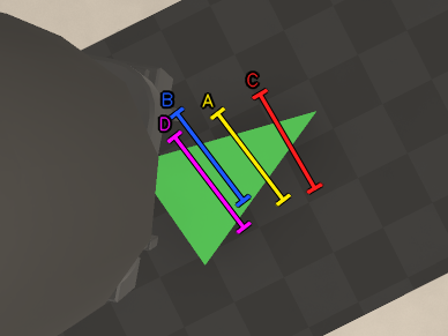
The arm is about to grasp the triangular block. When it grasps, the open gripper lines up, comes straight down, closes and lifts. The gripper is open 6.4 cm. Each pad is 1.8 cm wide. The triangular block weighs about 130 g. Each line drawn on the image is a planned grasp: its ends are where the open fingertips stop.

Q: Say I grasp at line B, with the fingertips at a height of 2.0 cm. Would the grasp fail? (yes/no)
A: yes
